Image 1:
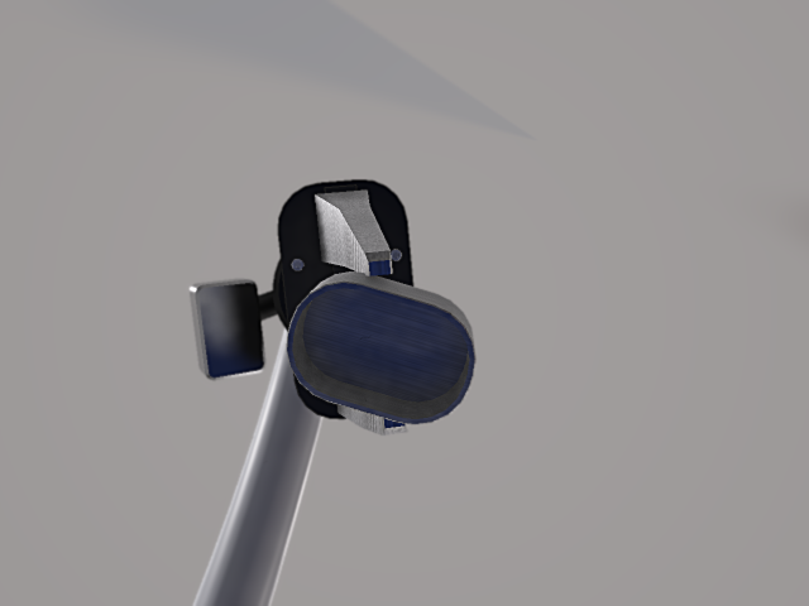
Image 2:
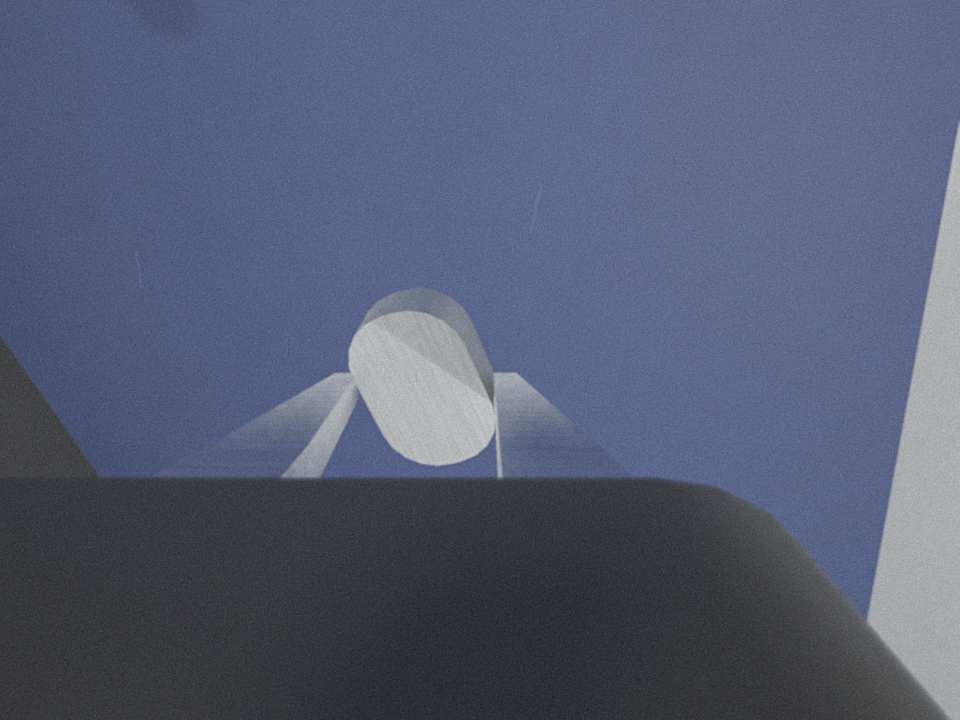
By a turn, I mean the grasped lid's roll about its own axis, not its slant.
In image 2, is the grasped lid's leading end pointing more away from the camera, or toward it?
Away
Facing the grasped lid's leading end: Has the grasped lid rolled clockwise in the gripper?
Yes
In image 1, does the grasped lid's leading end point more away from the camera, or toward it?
Toward
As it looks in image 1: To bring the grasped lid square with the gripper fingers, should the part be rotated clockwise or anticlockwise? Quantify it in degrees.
Anticlockwise, 21.7°
